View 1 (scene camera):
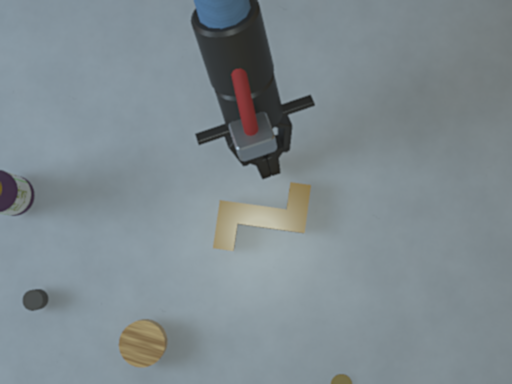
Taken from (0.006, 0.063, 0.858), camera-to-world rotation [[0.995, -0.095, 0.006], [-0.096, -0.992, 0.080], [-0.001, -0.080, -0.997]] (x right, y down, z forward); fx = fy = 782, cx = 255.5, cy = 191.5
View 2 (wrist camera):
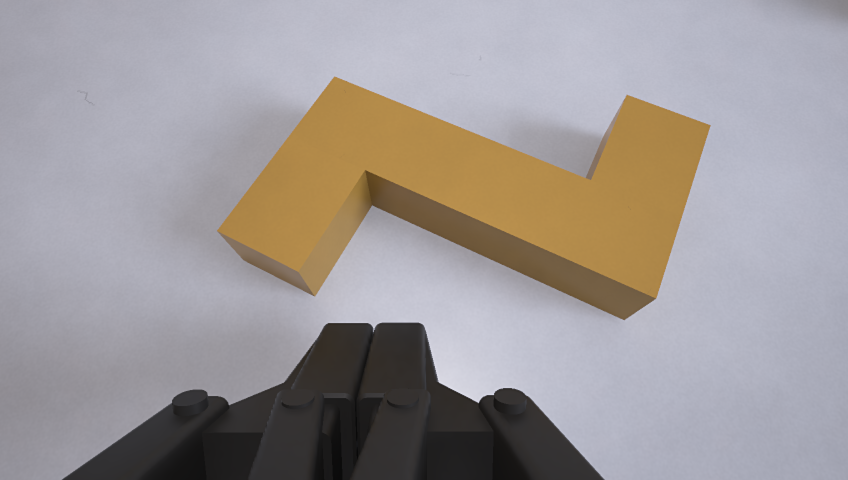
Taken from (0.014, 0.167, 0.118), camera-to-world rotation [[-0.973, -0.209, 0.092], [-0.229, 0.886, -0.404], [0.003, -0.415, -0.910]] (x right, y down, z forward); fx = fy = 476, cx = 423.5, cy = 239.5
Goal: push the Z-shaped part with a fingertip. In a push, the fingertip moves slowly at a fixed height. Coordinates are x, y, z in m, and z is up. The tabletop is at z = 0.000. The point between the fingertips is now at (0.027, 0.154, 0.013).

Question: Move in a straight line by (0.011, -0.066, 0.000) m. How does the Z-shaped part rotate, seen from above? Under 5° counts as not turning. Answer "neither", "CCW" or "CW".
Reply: CW

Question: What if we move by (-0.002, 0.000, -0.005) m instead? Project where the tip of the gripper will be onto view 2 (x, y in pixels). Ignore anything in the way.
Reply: (383, 379)

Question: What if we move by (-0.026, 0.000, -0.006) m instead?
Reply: (489, 405)

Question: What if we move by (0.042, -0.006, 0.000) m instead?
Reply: (203, 303)
